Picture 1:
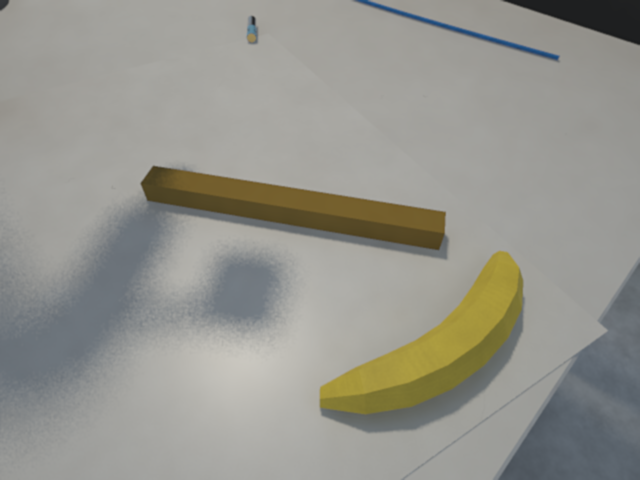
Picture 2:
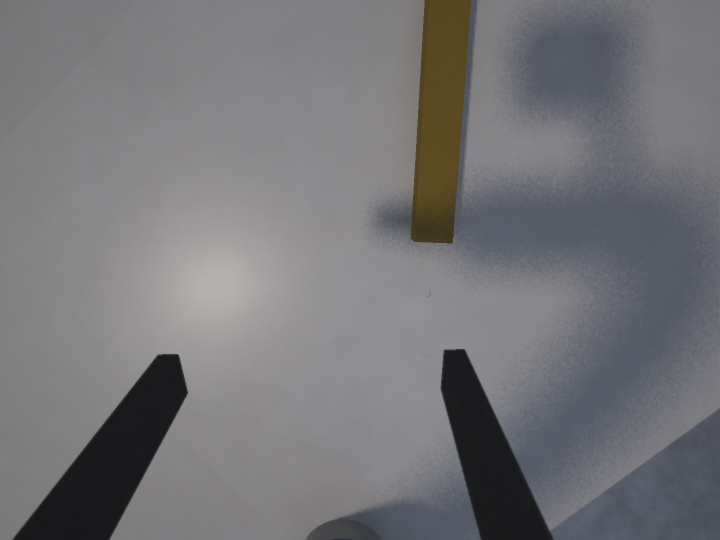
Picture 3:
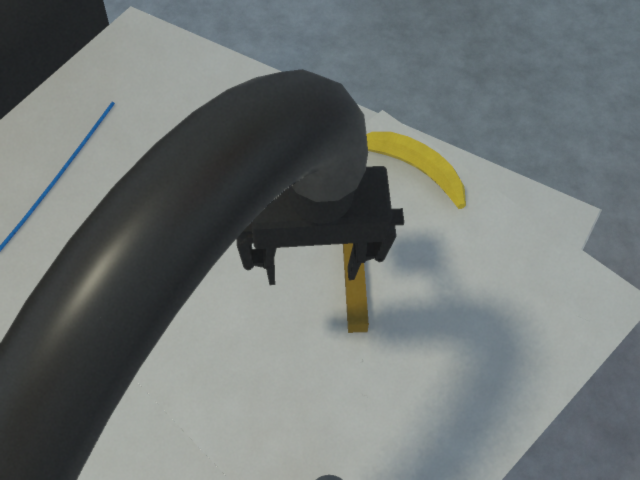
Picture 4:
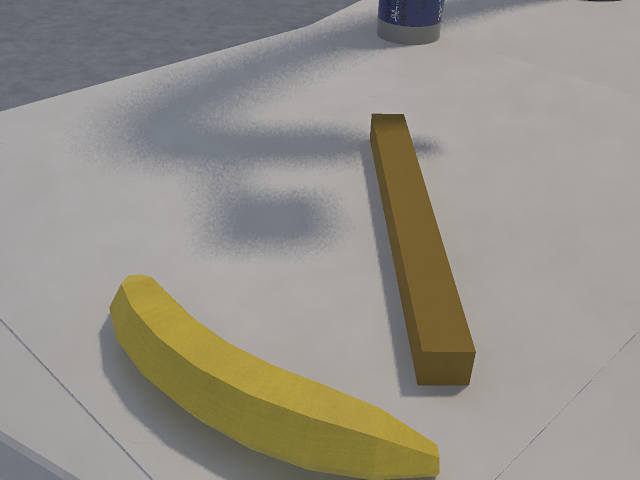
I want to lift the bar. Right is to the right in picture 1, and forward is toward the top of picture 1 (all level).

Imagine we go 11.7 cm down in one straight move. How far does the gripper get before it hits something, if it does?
All the way
